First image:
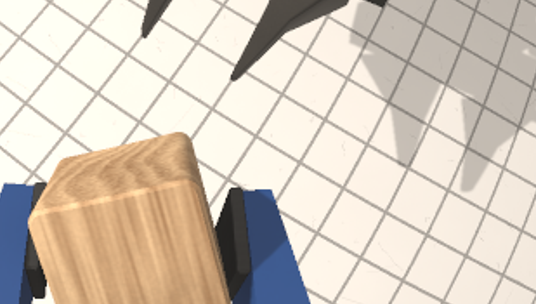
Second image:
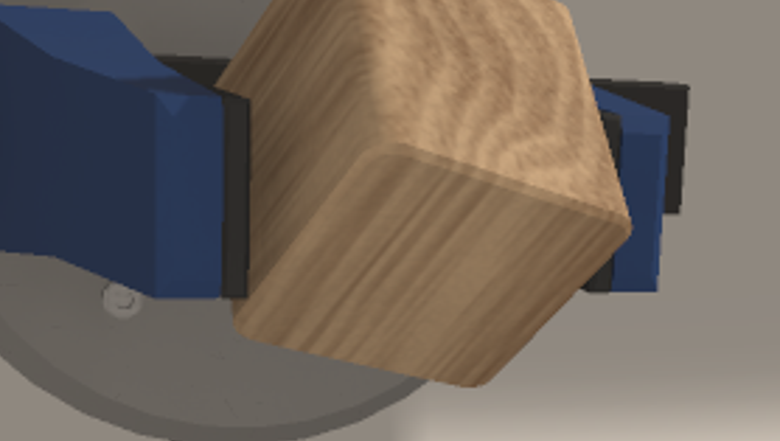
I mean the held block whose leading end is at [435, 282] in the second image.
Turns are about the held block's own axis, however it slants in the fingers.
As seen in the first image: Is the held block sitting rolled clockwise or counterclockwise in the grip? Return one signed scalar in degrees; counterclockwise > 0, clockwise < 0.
17
